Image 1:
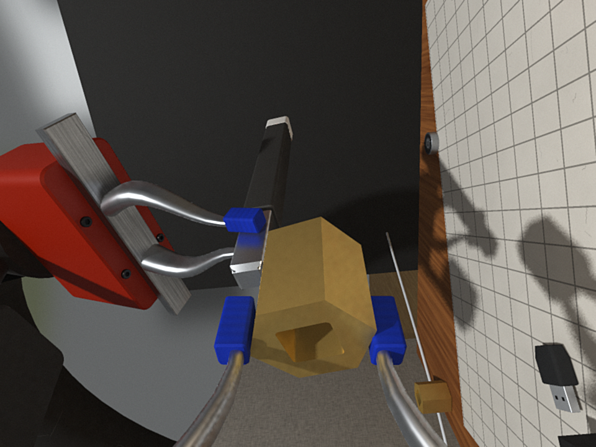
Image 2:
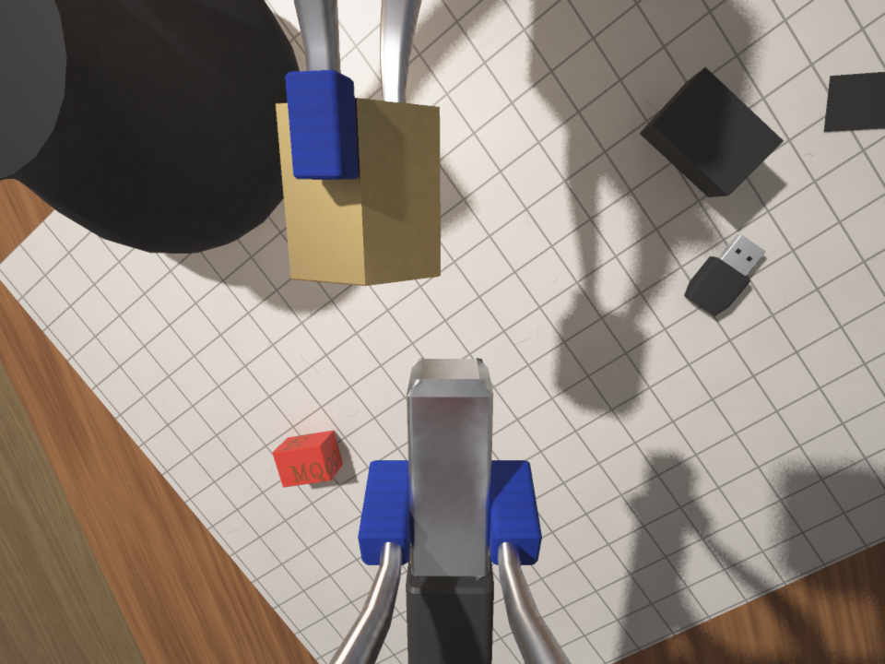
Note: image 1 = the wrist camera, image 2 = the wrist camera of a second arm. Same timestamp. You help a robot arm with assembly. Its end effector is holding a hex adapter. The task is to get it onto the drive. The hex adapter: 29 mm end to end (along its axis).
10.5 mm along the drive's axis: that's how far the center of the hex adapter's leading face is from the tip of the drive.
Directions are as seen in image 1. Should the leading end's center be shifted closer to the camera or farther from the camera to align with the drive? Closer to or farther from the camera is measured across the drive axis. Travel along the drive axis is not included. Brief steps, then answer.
Image 1: leading end at [310, 257], drive at [250, 279]
Image 2: leading end at [368, 271], drive at [450, 368]
Let g be the gap along the axis, d the offset away from image 1's camera, and s the offset to the right in image 1
s ≈ 18.7 mm
In image 1 it looks -9.5 mm out along the axis: 0.74 g + 0.67 d - 0.07 s = -9.5
In image 2 it looks 19.1 mm out along the axis: 0.93 g - 0.12 d + 0.34 s = 19.1
Solving: g = 10.6 mm, d = -23.9 mm
=> Farther

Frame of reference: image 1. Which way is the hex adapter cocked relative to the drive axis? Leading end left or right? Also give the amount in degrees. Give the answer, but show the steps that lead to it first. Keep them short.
Leading end at [310, 257]
20 mm back along its center line: [310, 311]
If it were straight, that would be at [309, 311]
The difference has a component of 0.9 px right
At about 3.91 px/mm, that's 0.9 / 3.91 = 0.2 mm
Its rear end leans asin(0.2 / 20) = 1° that way, so its leading end points left
=> Left, 1°

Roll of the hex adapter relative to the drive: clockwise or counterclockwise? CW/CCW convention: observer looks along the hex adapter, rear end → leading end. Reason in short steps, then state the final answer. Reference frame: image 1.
Across its leading end, its midline runs from [265, 268] to [357, 245]
Matched to the drive, that would run from [263, 264] to [358, 249]
So it's rolled about 7° counterclockwise
=> Counterclockwise

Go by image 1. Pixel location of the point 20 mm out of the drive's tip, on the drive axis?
[240, 326]

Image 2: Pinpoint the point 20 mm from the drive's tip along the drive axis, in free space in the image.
[450, 237]

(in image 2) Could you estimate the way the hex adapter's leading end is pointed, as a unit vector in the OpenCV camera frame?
[0.00, 0.96, 0.27]

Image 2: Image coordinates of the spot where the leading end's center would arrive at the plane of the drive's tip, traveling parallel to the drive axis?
[370, 322]

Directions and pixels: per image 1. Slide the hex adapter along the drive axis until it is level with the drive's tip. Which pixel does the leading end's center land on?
[310, 234]

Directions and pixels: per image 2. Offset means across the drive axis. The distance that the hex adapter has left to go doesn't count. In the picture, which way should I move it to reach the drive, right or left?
right
